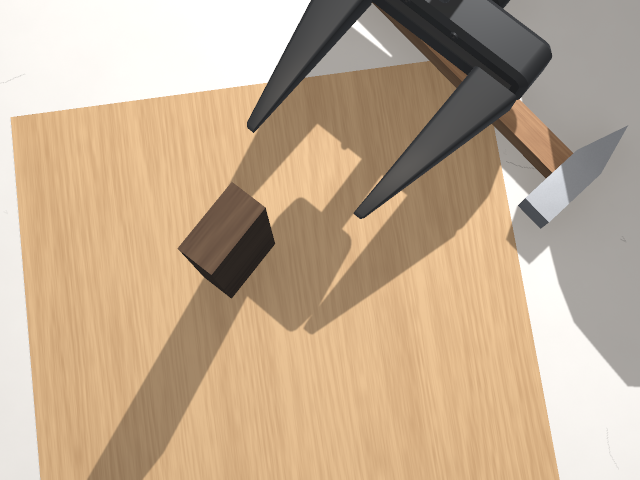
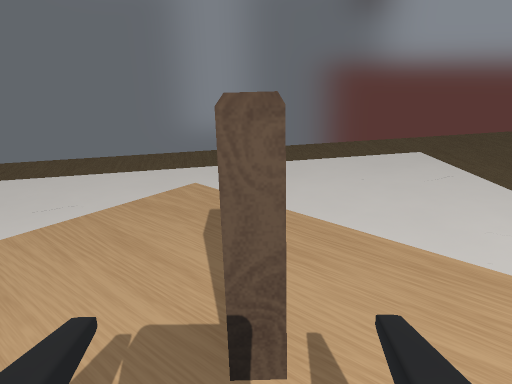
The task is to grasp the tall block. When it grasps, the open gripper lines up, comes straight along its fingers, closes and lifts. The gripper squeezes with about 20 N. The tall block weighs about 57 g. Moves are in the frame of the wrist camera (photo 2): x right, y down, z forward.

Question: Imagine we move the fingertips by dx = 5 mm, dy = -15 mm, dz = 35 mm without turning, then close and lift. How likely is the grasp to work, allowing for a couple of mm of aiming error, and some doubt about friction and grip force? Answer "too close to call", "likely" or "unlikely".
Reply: too close to call

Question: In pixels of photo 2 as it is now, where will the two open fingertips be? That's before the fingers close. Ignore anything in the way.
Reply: [149, 247] and [361, 244]

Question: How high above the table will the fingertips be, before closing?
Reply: 55 mm

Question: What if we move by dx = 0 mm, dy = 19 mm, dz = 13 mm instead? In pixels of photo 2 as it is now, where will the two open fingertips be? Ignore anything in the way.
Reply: [112, 372] and [363, 372]

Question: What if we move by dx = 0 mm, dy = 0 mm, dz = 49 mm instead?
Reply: [144, 282] and [338, 280]
